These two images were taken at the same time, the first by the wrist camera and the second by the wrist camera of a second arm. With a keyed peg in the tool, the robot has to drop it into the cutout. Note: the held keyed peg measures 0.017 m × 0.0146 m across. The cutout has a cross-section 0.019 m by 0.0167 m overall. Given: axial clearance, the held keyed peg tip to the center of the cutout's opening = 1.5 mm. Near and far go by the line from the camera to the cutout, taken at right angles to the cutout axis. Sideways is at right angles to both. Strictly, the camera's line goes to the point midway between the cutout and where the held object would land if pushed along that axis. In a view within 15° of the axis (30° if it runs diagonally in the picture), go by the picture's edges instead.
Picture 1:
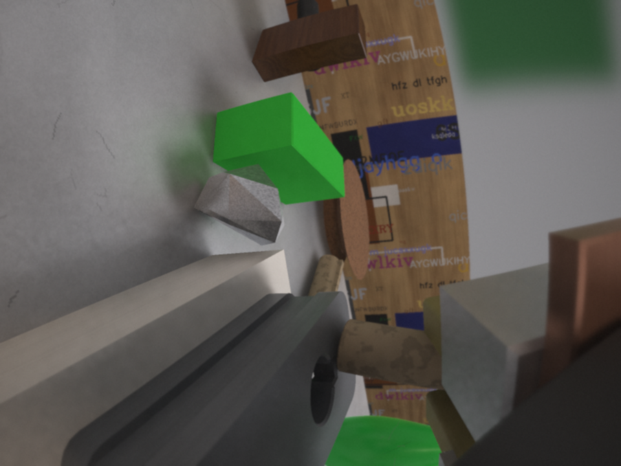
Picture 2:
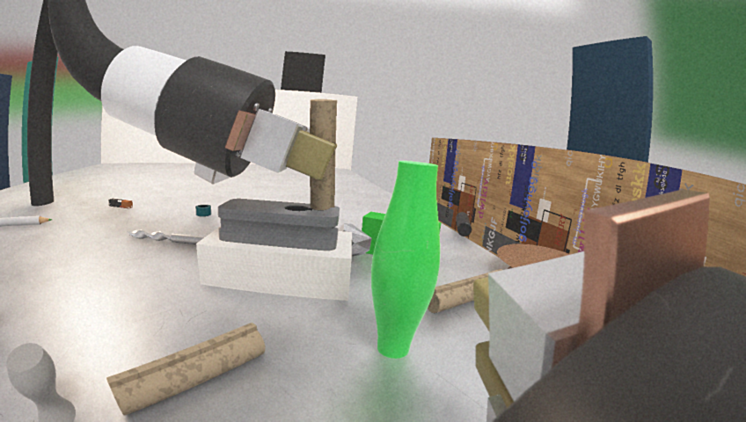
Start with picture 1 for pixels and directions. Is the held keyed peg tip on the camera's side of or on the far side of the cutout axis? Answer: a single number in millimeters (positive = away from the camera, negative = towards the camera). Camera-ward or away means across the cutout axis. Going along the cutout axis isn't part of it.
+11.6

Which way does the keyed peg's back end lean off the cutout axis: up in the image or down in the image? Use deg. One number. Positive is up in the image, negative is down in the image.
-11

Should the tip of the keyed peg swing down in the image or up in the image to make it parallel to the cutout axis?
down

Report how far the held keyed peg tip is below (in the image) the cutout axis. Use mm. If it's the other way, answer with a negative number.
-11.7
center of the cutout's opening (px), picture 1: (323, 390)
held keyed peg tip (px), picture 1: (344, 345)
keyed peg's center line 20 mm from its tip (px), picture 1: (418, 358)
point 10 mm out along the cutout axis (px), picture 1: (365, 391)
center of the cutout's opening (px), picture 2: (297, 208)
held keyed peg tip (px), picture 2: (320, 206)
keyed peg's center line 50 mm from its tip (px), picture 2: (320, 134)
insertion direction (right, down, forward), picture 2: [-0.09, 0.97, 0.22]
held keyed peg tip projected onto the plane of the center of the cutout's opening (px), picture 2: (320, 208)
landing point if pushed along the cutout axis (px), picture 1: (339, 345)

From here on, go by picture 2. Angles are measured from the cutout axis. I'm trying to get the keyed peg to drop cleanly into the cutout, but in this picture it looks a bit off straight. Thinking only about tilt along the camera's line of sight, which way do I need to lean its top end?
Away from the camera

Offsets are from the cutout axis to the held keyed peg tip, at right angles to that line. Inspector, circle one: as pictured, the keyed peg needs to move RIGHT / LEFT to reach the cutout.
Left
